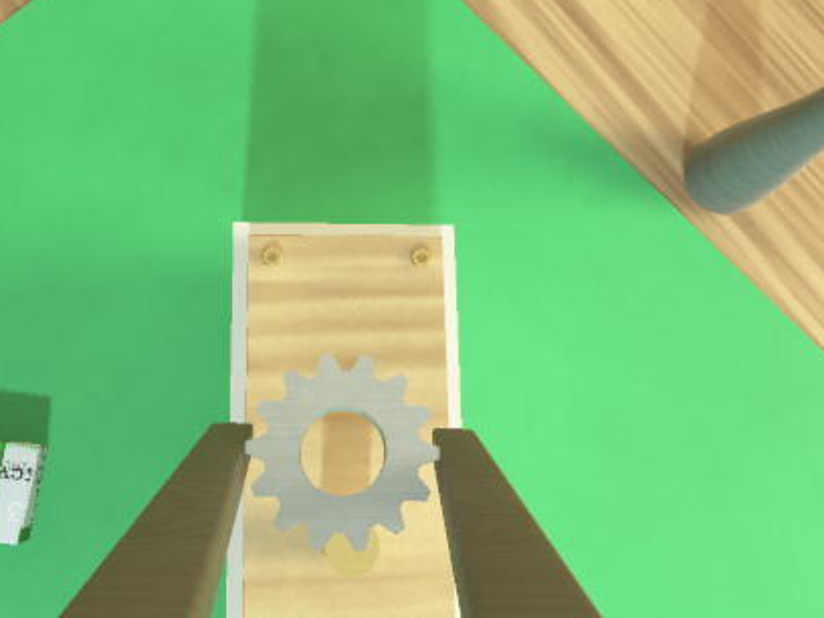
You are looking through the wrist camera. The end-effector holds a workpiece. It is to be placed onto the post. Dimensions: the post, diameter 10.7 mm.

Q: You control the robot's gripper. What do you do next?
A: Tilt the workpiece's tail end 5.2° right and 3.0° down in the image, pivoting on its leading end. Shift the workpiece 6.0 mm right and 17.7 mm down in the image. Then guide it straight on.
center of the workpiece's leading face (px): (342, 453)
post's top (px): (352, 547)
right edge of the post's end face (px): (380, 546)
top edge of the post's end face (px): (352, 518)
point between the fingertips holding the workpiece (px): (343, 438)
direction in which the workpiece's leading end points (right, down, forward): [-0.05, 0.29, 0.95]

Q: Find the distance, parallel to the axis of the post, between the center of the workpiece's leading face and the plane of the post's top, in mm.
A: Hard to tell when looking along the axis: probably 36 to 57 mm. A look from the side would help.
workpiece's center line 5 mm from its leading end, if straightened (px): (345, 453)
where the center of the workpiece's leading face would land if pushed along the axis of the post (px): (323, 452)
